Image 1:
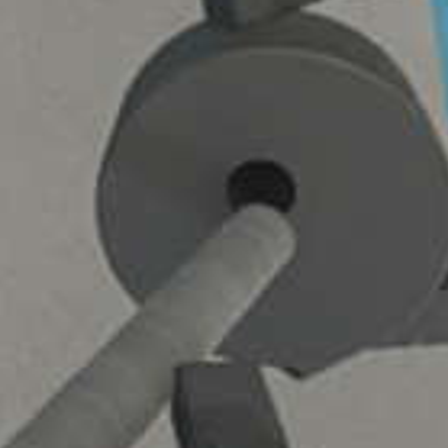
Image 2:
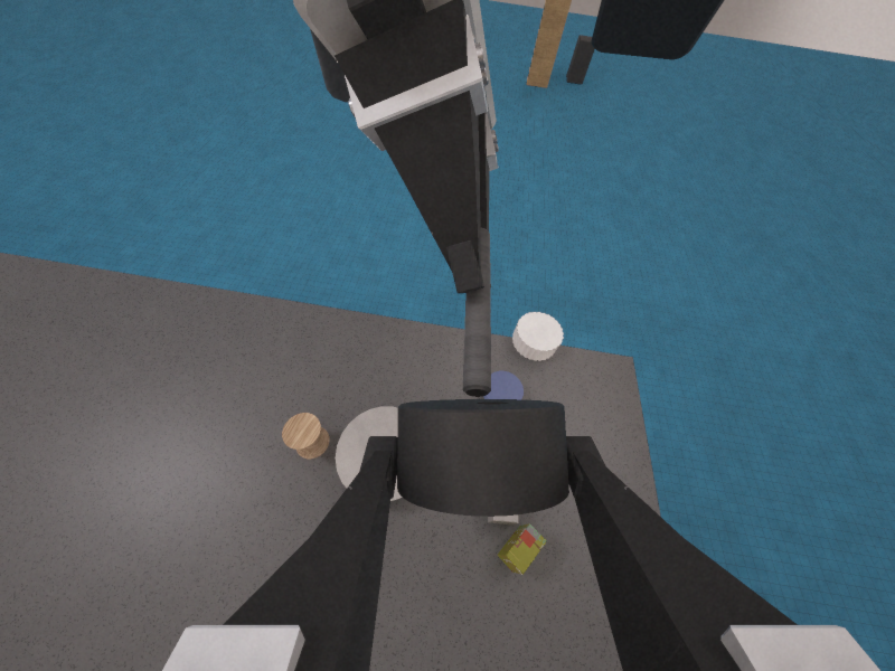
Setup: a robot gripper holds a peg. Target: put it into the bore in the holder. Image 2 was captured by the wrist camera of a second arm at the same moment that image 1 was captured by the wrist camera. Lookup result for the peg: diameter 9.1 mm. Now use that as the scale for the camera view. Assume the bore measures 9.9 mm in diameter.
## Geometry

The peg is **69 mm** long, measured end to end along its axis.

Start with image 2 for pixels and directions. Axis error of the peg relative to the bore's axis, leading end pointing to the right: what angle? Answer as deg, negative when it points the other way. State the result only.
-1
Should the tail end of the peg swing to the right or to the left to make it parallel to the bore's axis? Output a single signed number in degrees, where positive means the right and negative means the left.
-1
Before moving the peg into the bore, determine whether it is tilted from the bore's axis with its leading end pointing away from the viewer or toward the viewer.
Toward
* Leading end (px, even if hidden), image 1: (265, 232)
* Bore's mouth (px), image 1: (260, 191)
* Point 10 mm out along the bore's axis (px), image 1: (262, 222)
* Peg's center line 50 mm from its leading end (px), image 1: (83, 430)
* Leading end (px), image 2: (476, 393)
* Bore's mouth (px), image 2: (492, 403)
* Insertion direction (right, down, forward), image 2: [0.01, 0.99, -0.13]
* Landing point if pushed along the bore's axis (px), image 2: (477, 403)
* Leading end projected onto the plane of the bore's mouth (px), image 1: (264, 222)
